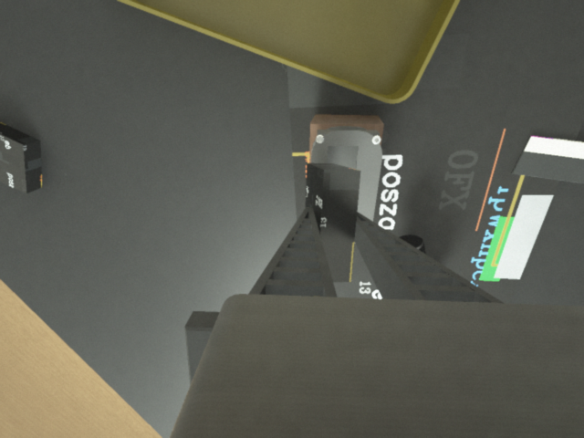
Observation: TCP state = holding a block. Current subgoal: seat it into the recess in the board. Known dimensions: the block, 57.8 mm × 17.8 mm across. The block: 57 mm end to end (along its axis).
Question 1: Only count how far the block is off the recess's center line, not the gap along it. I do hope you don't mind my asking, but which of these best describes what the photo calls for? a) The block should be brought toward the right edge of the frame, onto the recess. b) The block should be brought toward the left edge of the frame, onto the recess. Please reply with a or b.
a
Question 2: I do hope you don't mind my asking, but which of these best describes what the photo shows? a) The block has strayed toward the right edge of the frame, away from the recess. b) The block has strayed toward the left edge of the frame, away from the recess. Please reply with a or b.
b
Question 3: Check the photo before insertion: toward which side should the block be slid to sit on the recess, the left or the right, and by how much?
The right, 16.1 mm
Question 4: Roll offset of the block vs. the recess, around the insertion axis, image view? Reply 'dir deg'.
cw 2
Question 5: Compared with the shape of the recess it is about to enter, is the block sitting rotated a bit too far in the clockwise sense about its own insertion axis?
Yes
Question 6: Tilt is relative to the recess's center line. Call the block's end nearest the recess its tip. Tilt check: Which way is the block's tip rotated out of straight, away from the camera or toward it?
The tip is rotated 13° away from the camera.
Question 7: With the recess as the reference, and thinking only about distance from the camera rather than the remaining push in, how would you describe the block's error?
Further from the camera than the target
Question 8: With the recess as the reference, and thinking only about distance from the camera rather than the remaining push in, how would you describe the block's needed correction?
Closer to the camera
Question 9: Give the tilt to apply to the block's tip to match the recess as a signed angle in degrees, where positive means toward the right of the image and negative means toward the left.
+11°
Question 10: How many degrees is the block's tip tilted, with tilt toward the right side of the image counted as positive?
-11°
